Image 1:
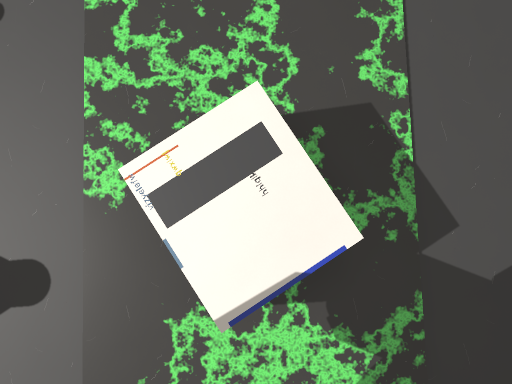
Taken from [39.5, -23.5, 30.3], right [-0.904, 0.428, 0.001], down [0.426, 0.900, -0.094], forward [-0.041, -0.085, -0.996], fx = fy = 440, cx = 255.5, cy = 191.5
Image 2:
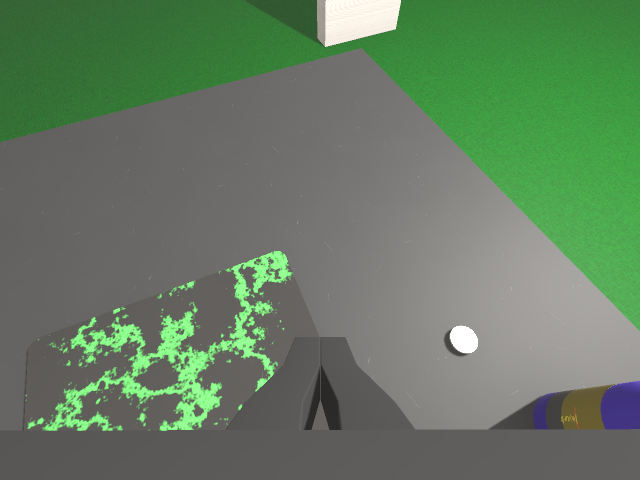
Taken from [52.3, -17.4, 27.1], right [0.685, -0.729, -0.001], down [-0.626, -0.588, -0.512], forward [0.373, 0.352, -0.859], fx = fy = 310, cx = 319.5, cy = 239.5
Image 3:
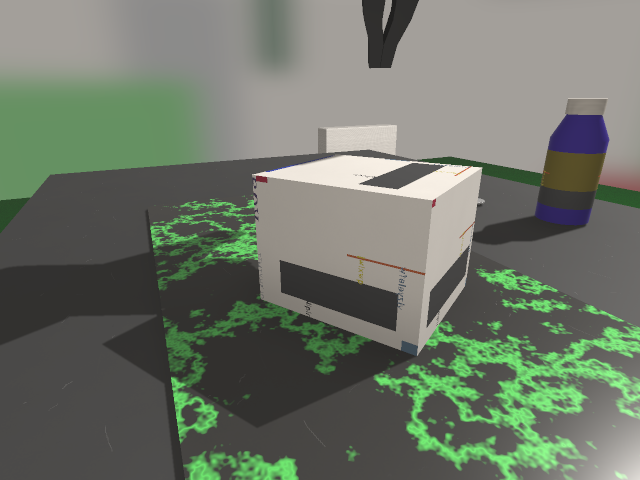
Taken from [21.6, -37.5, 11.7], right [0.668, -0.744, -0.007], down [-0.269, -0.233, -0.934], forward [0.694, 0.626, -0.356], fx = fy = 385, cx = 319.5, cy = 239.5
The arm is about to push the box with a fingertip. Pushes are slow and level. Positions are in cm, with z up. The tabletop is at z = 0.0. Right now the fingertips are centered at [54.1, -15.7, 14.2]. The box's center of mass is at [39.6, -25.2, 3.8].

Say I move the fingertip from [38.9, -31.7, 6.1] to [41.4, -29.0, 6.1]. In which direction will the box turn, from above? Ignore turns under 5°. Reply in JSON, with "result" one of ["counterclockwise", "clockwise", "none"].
{"result": "counterclockwise"}
